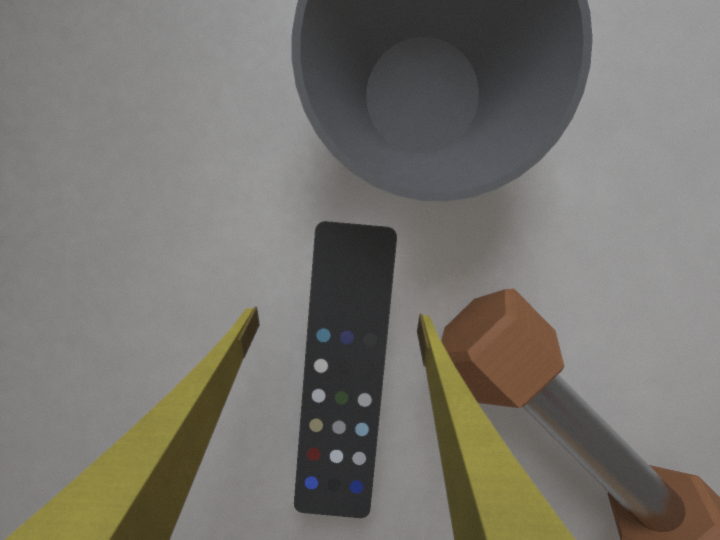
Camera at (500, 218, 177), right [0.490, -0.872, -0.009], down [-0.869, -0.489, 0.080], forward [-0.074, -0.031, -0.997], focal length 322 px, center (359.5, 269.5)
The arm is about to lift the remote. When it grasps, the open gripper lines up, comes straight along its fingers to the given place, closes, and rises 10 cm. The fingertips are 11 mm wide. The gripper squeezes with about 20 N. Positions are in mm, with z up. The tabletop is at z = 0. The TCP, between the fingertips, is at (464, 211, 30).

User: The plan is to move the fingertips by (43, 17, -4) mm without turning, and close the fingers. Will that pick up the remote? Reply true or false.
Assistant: false

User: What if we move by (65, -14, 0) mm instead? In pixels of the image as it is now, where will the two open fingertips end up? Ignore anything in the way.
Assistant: (353, 207) and (517, 214)

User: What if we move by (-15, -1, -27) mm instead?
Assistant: (263, 329) and (397, 334)
